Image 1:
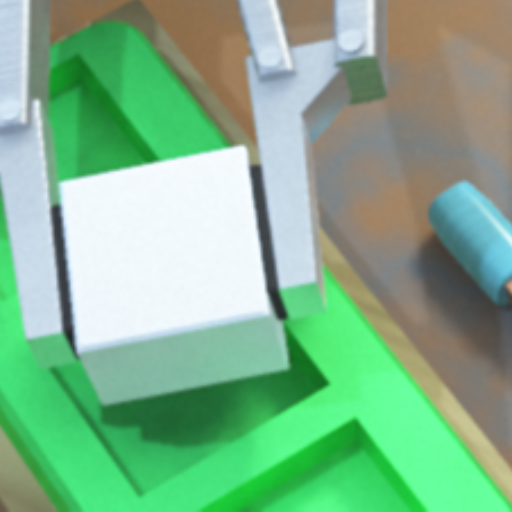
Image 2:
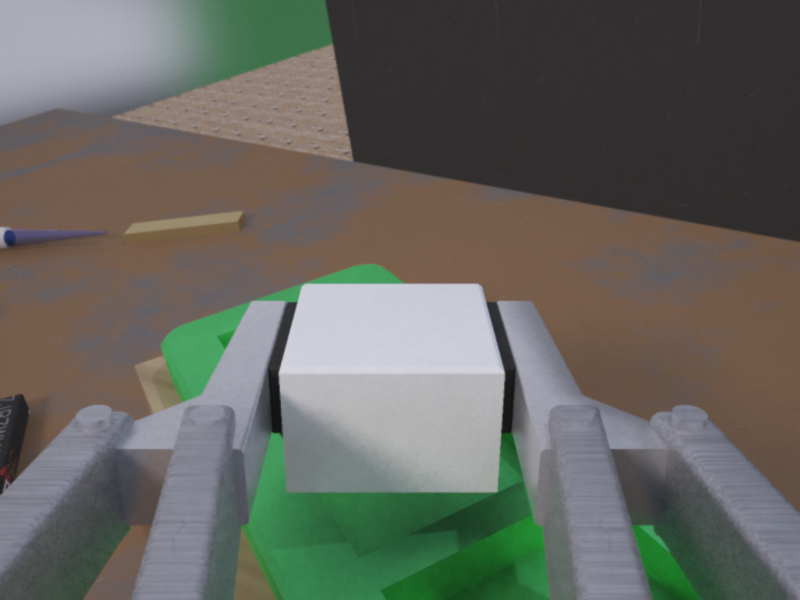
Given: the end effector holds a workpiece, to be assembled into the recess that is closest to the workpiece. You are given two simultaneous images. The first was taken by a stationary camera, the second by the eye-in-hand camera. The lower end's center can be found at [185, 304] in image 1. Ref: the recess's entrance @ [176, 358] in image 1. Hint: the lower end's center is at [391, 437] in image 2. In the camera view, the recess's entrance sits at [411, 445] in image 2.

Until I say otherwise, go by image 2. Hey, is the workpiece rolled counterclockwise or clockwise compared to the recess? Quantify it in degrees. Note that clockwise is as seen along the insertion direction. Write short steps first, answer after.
Across its lower end, its midline runs from [302, 437] to [481, 437]
Matched to the recess, that would run from [307, 460] to [468, 416]
So it's rolled about 26° clockwise
Answer: 26° clockwise

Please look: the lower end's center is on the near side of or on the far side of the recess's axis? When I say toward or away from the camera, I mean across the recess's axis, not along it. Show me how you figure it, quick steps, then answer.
Image 2: lower end at [391, 437], recess at [411, 445]
Image 1: lower end at [185, 304], recess at [176, 358]
Let g be the gap along the axis, d the offset away from image 2's camera, and s the offset to the right in image 2
s ≈ -3.4 mm
In image 2 it looks 2.0 mm out along the axis: 0.79 g + 0.62 d + 0.01 s = 2.0
In image 1 it looks 9.5 mm out along the axis: 0.52 g - 0.85 d - 0.09 s = 9.5
Solving: g = 7.5 mm, d = -6.2 mm
Answer: Near side

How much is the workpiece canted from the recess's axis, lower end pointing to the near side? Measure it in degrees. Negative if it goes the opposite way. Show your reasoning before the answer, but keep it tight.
If it were straight, the workpiece would be seen about 53° from end-on
It's seen about 57° from end-on
Its tail end leans 57 - 53 = 4° to the far side, so its lower end points to the near side
Answer: 4

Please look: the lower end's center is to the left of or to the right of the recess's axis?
Left

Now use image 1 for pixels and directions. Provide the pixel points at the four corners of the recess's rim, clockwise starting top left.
[23, 332], [211, 226], [331, 384], [138, 497]

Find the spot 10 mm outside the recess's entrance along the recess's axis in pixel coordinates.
[173, 329]

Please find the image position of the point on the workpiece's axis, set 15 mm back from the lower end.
[170, 267]

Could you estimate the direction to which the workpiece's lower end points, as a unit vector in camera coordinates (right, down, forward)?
[0.16, 0.59, 0.79]

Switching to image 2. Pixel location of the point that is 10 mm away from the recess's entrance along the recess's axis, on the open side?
[404, 403]

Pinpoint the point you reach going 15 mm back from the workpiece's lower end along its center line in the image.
[391, 364]

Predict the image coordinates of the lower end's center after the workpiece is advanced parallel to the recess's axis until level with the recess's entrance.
[397, 469]

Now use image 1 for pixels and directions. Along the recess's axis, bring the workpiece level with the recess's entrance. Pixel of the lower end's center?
[188, 325]

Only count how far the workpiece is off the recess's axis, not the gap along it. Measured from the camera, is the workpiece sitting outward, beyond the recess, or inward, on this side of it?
Outward

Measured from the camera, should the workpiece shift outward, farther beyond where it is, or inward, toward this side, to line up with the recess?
Inward

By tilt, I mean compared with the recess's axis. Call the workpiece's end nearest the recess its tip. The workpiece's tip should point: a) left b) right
a

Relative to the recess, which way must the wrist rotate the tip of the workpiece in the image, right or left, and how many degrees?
Left, 8 degrees
